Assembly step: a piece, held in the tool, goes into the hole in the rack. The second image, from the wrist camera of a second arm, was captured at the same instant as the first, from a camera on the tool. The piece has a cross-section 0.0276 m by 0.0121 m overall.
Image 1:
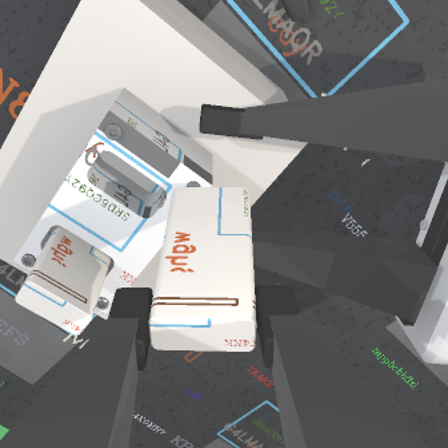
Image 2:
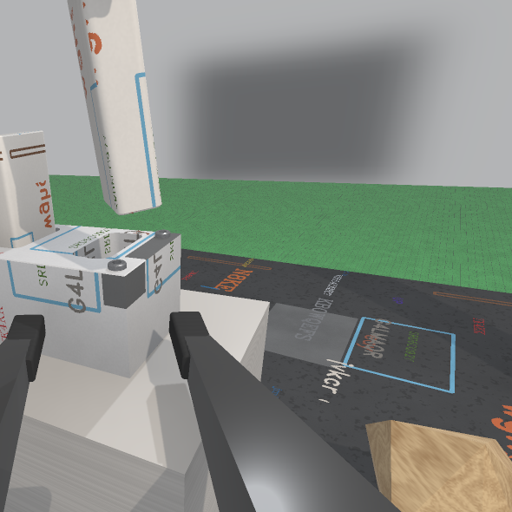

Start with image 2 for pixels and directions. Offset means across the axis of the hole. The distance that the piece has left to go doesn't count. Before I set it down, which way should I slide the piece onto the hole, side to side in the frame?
Left
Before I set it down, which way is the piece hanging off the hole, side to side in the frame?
Right
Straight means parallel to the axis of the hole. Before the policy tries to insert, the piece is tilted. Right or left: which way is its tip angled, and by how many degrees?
Right, 6.7 degrees
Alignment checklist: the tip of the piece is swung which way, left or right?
right
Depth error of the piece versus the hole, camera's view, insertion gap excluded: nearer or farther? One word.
nearer
